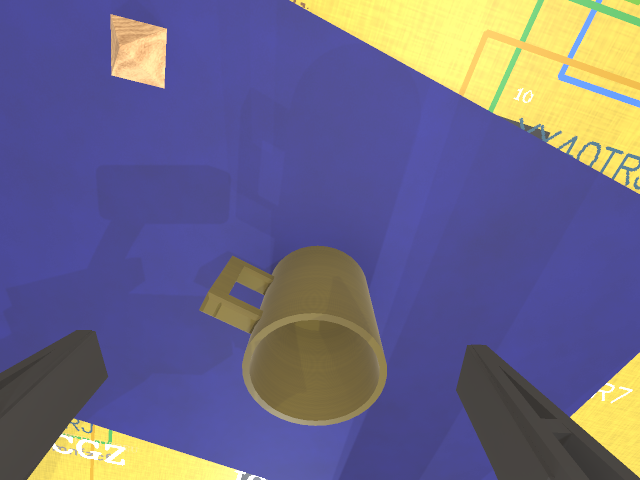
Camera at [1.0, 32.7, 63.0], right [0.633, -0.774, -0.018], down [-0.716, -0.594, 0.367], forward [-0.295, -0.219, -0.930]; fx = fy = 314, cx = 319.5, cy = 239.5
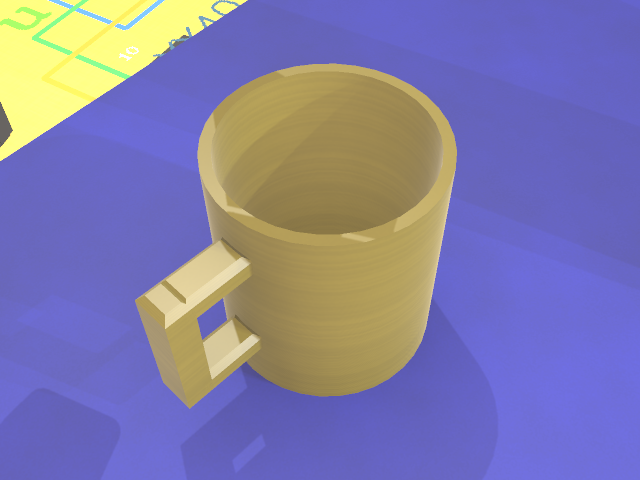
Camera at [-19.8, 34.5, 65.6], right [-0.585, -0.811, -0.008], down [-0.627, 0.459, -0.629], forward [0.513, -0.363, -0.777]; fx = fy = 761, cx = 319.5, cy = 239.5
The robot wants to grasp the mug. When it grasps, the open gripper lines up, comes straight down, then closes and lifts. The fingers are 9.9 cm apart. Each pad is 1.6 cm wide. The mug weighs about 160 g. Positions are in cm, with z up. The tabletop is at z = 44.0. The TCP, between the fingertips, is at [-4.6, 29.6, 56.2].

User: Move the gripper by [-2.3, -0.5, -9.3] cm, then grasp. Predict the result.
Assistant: It's held firmly, and lifts cleanly.

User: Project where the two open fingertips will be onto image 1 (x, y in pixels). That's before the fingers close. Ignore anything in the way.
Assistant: [200, 269] and [371, 275]

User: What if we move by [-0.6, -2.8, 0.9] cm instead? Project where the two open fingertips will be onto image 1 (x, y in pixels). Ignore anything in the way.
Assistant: [165, 443] and [526, 457]

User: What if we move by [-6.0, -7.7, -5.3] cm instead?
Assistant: [250, 424] and [432, 431]

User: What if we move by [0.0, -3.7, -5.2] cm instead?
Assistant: [252, 316] and [470, 324]

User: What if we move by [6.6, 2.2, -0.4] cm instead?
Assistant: [152, 99] and [620, 114]

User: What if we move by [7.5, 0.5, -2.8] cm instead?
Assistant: [263, 117] and [613, 129]

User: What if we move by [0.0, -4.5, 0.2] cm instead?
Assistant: [235, 436] and [565, 449]
